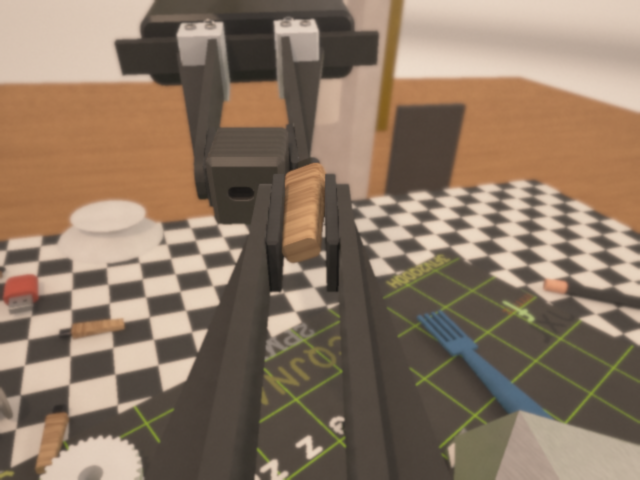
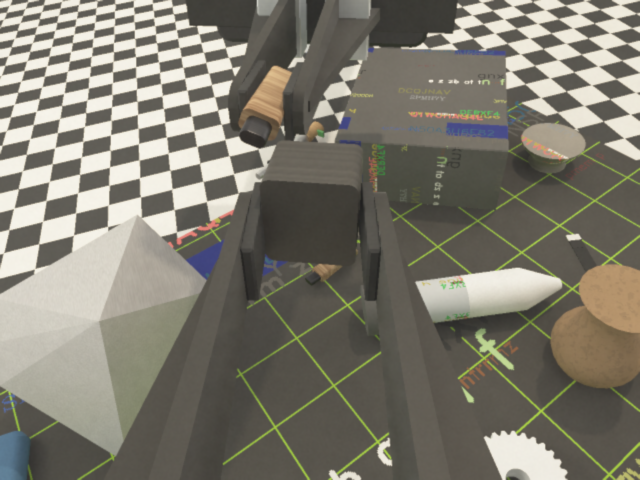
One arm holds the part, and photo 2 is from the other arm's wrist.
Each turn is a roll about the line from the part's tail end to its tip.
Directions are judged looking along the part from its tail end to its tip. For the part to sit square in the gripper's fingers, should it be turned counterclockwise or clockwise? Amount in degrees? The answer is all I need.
clockwise, 22 degrees
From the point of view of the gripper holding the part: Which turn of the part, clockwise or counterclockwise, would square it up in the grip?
clockwise
